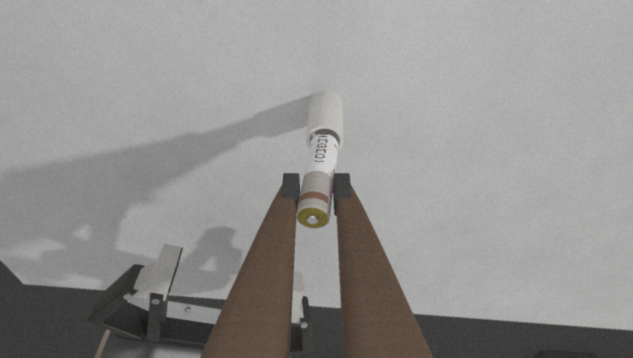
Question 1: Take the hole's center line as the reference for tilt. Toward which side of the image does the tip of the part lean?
Right
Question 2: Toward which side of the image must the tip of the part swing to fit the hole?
Left
